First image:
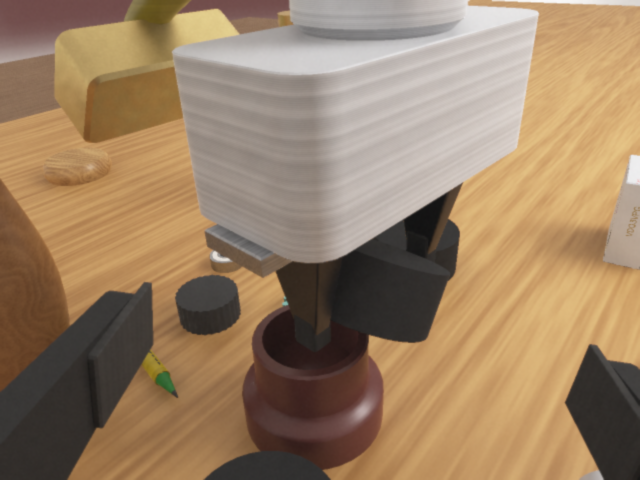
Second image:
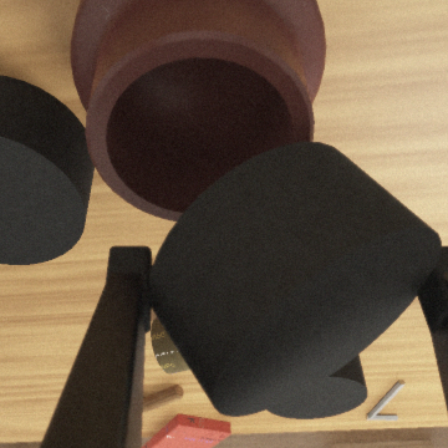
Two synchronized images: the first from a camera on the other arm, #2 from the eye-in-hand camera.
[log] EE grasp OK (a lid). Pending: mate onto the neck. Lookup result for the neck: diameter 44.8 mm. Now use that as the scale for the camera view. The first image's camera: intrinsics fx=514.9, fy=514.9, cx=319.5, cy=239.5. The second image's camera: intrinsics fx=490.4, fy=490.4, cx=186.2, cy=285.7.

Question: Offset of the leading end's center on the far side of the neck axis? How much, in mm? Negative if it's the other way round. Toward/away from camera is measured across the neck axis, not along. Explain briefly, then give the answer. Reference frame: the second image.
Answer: The second image: leading end at (254, 246), neck at (199, 147)
The first image: leading end at (361, 312), neck at (310, 335)
Let g be the gap along the axis, d the offset away from the second image's camera, and s the offset to the right in the second image
s ≈ 9.6 mm
In the second image it looks 20.3 mm out along the axis: 0.61 g + 0.79 d - 0.06 s = 20.3
In the first image it looks 6.9 mm out along the axis: 0.75 g - 0.42 d + 0.5 s = 6.9
Solving: g = 12.3 mm, d = 16.9 mm
Answer: 16.9

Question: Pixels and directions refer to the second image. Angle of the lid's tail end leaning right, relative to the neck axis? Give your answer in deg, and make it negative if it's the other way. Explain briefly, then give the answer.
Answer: Leading end at (254, 246)
20 mm back along its center line: (314, 316)
If it were straight, that would be at (263, 328)
The difference has a component of 53.3 px right
At about 5.47 px/mm, that's 53.3 / 5.47 = 9.7 mm
Its tail end leans asin(9.7 / 20) = 29° that way, so its leading end points left
Answer: 29

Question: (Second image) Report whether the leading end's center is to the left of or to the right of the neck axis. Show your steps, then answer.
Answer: Leading end at (254, 246), neck at (199, 147)
Gap along the axis ≈ 12.2 mm
Pushed straight on, it lands at (249, 205)
Its miss has a component of 45.8 px right
Scale that way ≈ 4.77 px/mm
Offset = 45.8 / 4.77 = 9.6 mm
Answer: Right

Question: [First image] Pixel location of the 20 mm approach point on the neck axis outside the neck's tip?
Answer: (307, 292)

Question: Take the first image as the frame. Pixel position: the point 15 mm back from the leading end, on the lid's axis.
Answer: (374, 274)

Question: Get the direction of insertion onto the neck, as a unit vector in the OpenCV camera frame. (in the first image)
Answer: [0.03, 0.86, 0.51]

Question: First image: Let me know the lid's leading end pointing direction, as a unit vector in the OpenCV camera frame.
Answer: [-0.30, 0.94, 0.14]

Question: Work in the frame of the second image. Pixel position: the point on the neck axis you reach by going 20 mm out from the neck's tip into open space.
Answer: (201, 220)

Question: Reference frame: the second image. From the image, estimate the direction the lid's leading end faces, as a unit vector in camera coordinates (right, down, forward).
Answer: [-0.49, -0.69, 0.53]

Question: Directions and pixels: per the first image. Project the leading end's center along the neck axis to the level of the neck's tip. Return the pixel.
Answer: (361, 338)

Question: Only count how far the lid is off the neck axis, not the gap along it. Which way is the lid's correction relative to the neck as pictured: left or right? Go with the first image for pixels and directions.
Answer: Left

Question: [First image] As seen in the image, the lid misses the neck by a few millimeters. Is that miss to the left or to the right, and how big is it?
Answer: To the right, 19.4 mm

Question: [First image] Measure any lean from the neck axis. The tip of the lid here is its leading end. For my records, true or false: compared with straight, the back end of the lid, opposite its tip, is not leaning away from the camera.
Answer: False

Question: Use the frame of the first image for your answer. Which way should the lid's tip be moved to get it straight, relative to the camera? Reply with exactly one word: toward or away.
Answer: away
